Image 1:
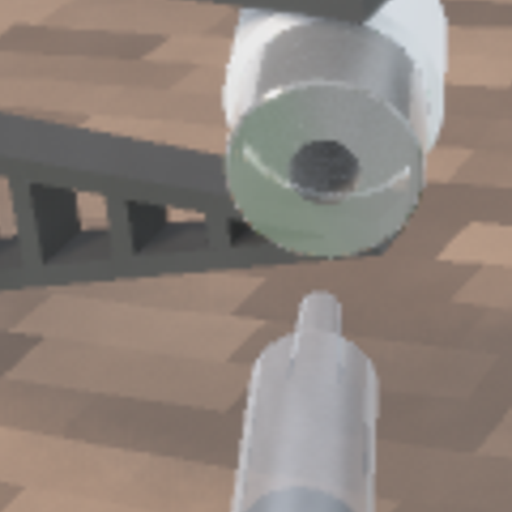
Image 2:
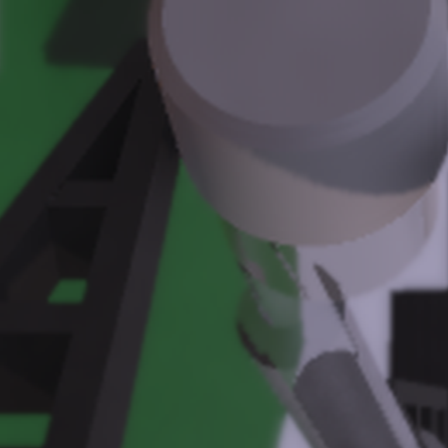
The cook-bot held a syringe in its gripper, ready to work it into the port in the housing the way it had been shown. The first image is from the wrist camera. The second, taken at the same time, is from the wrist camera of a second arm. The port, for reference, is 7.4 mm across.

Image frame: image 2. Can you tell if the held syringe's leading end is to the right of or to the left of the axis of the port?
left
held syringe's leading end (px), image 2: [256, 255]
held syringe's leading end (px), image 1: [321, 310]
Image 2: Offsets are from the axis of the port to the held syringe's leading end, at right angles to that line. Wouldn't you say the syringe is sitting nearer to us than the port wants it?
No
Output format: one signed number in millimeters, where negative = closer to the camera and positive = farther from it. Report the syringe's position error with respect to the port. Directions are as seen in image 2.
2.0
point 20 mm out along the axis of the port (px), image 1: [310, 278]
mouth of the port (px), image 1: [324, 172]
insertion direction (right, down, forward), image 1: [0.06, -0.57, 0.82]
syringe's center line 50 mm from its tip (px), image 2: [349, 416]
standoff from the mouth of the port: 12.9 mm
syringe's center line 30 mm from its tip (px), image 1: [306, 467]
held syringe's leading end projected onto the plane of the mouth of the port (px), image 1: [329, 241]
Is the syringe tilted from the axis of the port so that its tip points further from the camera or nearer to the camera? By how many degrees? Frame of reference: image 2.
nearer, 0.3 degrees
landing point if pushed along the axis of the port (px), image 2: [241, 196]
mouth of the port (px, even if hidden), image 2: [329, 195]
